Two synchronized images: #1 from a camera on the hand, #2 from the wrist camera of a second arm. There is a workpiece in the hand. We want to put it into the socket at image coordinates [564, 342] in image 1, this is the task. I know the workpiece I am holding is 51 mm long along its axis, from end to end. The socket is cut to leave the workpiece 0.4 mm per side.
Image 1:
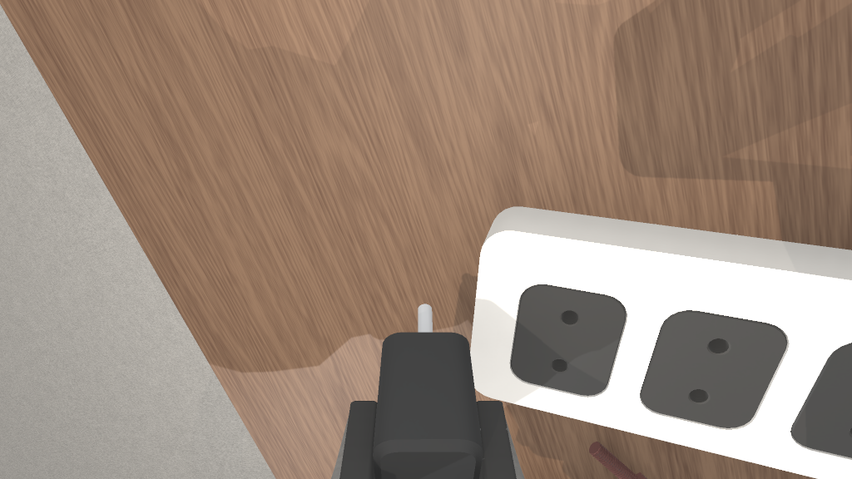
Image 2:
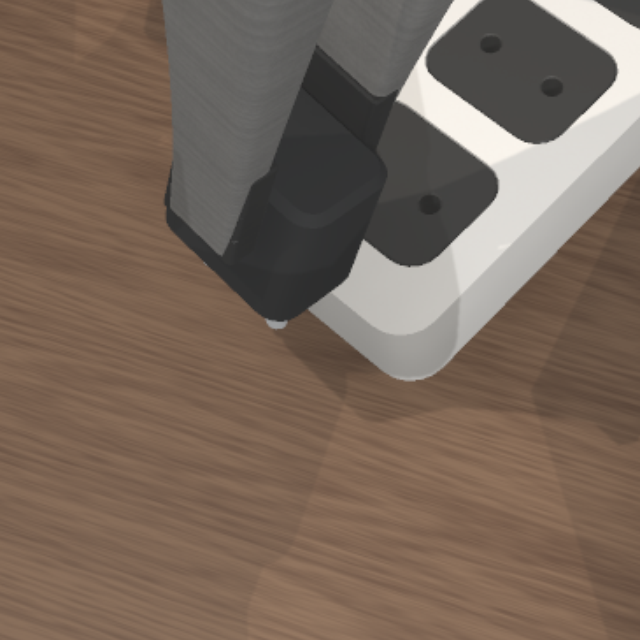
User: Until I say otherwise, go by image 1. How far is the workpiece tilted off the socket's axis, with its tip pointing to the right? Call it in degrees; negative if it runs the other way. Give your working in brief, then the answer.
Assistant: Tip at x=424, y=329
30 mm back along its center line: x=425, y=410
If it were straight, that would be at x=391, y=392
The difference has a component of 35.8 px to the right
At about 3.7 px/mm, that's 35.8 / 3.7 = 9.7 mm
Its rear end leans asin(9.7 / 30) = 19° that way, so its tip points to the left
Final answer: -19
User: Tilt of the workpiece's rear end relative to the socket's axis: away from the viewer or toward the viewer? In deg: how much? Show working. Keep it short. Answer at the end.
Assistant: If it were straight, the workpiece would be seen about 39° from end-on
It's seen about 46° from end-on
Its rear end leans 46 - 39 = 7° away from the viewer, so its tip points toward the viewer
Final answer: 7° away
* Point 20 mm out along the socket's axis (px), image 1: x=563, y=384
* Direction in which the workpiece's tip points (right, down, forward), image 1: [-0.01, -0.57, 0.82]
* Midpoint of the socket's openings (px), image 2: x=398, y=180
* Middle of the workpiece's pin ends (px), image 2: x=244, y=290
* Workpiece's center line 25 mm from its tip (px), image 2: x=265, y=220
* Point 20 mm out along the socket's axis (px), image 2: x=389, y=129
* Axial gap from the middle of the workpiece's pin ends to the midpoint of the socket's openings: 9.7 mm
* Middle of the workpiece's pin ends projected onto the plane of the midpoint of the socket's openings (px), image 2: x=252, y=312
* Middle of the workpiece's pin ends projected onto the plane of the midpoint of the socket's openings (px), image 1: x=432, y=313
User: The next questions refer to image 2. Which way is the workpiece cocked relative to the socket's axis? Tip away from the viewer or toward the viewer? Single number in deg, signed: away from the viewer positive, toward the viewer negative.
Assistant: -1
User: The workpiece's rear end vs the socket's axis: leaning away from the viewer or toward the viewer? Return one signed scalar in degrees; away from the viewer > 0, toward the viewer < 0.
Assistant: 1
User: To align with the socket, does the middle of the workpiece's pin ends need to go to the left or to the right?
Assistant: Right
